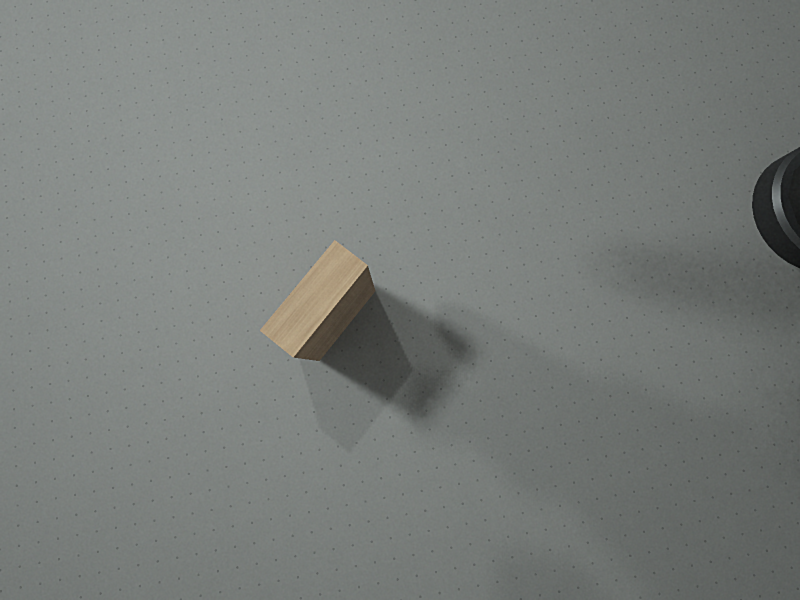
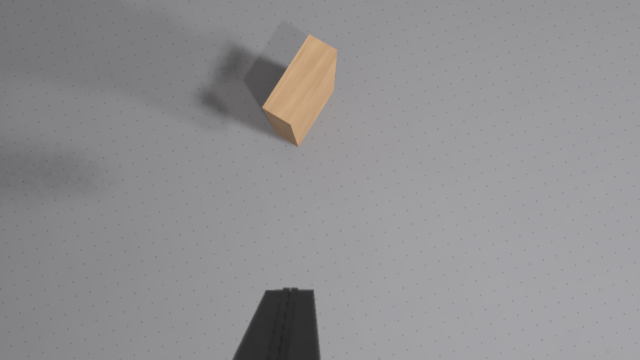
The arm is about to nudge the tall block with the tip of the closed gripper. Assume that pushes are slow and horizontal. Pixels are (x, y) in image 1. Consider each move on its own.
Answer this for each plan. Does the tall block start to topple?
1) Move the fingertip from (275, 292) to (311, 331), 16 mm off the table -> No.
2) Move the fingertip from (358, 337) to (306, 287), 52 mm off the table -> Yes.
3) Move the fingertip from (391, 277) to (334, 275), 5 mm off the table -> No.
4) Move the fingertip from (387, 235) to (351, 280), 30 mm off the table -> No.
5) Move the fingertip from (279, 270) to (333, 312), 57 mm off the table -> Yes.
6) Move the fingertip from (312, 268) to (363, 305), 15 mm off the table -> No.
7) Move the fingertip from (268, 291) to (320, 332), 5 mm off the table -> No.
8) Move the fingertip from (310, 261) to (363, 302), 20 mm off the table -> No.
